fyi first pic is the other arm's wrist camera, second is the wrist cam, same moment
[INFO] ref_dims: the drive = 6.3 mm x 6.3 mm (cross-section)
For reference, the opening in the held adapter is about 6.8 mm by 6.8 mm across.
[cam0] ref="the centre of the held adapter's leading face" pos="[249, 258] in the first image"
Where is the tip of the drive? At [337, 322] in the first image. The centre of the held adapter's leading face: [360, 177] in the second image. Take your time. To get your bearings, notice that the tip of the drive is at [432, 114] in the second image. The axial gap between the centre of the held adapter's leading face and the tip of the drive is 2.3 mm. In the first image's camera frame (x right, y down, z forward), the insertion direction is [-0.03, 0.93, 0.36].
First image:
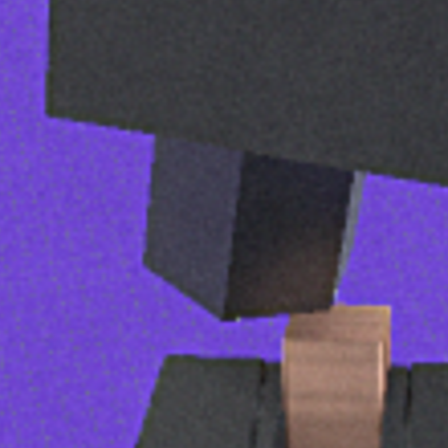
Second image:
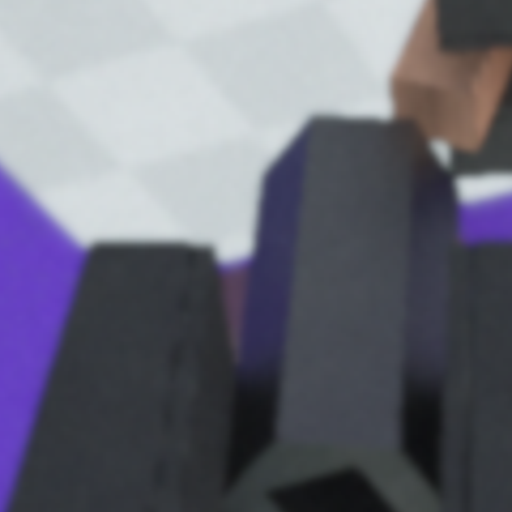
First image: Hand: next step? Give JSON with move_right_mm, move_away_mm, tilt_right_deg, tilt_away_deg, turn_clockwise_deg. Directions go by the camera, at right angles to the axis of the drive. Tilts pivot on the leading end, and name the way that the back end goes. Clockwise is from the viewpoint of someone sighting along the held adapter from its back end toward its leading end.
{"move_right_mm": 5.6, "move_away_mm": -5.9, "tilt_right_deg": -8, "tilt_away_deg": 19, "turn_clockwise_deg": 25}
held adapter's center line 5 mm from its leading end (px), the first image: [257, 196]
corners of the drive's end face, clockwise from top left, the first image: [293, 303], [391, 305], [384, 342], [281, 339]
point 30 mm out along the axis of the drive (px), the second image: [276, 481]
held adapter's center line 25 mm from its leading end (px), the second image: [339, 450]
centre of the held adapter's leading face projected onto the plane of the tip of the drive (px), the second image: [371, 153]
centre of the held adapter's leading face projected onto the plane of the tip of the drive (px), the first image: [250, 291]
